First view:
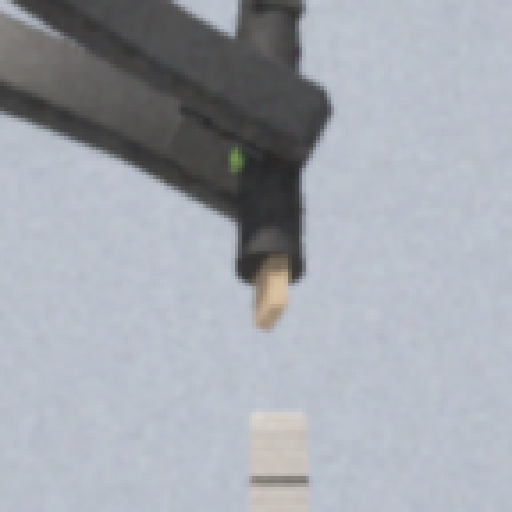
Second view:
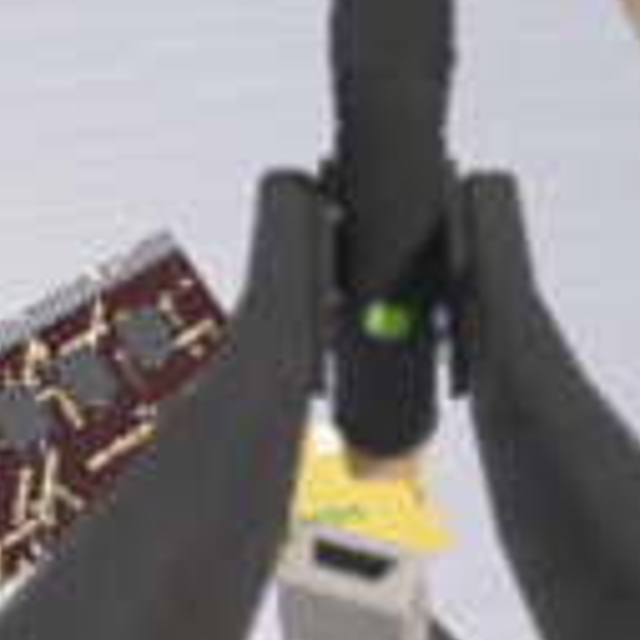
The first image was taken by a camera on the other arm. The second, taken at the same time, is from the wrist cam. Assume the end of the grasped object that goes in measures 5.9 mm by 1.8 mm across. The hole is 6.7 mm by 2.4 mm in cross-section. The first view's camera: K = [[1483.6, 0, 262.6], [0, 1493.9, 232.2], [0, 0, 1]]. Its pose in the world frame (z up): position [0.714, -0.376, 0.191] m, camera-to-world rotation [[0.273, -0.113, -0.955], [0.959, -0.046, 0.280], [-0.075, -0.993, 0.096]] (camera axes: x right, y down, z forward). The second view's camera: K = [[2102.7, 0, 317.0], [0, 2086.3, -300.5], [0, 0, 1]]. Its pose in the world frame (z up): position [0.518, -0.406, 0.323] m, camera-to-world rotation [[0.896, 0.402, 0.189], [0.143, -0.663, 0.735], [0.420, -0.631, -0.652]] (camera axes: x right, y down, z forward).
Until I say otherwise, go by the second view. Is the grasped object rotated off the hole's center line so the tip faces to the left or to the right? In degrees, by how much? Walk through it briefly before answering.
Tip at [383, 471]
30 mm back along its center line: [390, 145]
If it were straight, that would be at [370, 141]
The difference has a component of 19.2 px to the right
At about 16.28 px/mm, that's 19.2 / 16.28 = 1.2 mm
Its rear end leans asin(1.2 / 30) = 2° that way, so its tip points to the left
So: left, 2 degrees
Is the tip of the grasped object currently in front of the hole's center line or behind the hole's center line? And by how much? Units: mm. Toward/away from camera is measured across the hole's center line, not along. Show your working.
The second view: tip at [383, 471], hole at [350, 561]
The first view: tip at [270, 318], hole at [278, 437]
Let g be the gap along the axis, d the offset away from the second view's camera, and s the offset to the right in the second view
s ≈ 2.6 mm
In the second view it looks 5.6 mm out along the axis: 0.61 g + 0.79 d - 0.01 s = 5.6
In the first view it looks 11.7 mm out along the axis: 0.88 g - 0.18 d + 0.45 s = 11.7
Solving: g = 11.6 mm, d = -1.8 mm
So: in front, 1.8 mm
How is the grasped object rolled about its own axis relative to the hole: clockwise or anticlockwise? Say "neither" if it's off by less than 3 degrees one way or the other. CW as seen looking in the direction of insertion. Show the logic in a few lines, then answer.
Across its tip, its midline runs from [342, 470] to [424, 471]
Matched to the hole, that would run from [345, 459] to [422, 483]
So it's rolled about 19° anticlockwise
So: anticlockwise
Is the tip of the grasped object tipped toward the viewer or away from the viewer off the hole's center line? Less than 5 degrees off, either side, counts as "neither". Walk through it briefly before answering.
If it were straight, the grasped object would be seen about 40° from end-on
It's seen about 39° from end-on
Its rear end leans 40 - 39 = 1° toward the viewer, so its tip points away from the viewer
So: neither
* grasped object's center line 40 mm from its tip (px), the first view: [269, 19]
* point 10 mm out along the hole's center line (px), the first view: [278, 349]
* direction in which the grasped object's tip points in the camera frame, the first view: [0.00, 0.83, -0.56]
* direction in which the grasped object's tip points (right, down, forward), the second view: [0.00, 0.86, 0.51]
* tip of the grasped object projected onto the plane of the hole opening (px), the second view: [388, 582]
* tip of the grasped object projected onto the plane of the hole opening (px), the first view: [270, 421]
